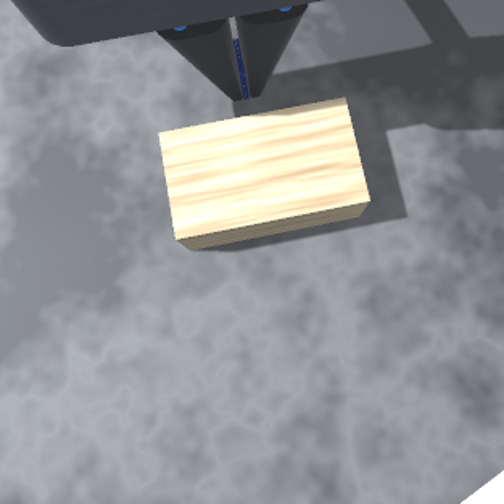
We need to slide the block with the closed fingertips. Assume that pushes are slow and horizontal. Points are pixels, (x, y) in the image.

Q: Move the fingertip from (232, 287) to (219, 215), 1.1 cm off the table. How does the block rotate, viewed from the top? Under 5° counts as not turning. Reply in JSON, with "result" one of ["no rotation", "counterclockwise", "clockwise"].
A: {"result": "clockwise"}
